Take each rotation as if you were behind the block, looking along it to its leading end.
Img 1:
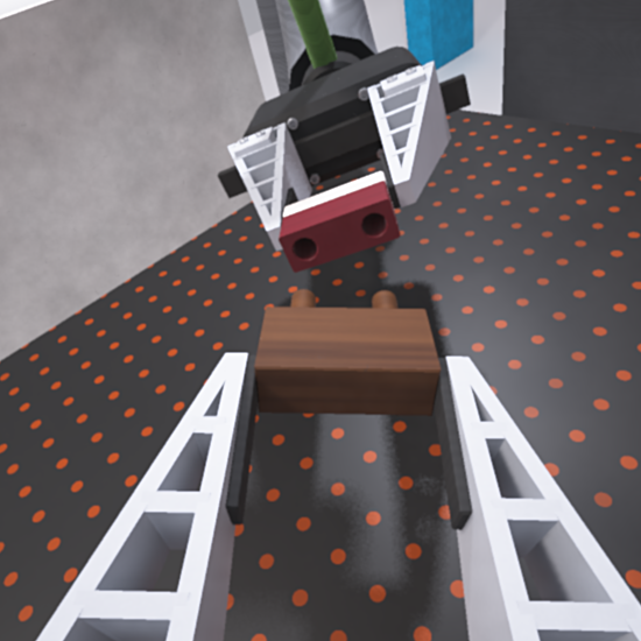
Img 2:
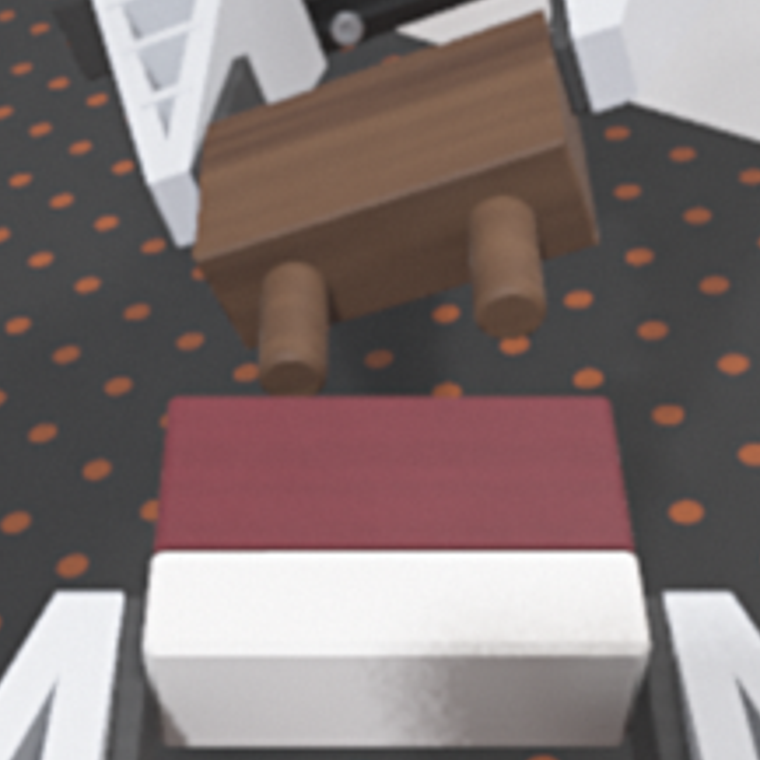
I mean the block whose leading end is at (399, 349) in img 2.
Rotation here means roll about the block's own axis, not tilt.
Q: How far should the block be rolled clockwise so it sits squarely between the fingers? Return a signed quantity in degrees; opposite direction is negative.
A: 0

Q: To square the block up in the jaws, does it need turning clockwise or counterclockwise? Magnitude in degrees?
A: 0°
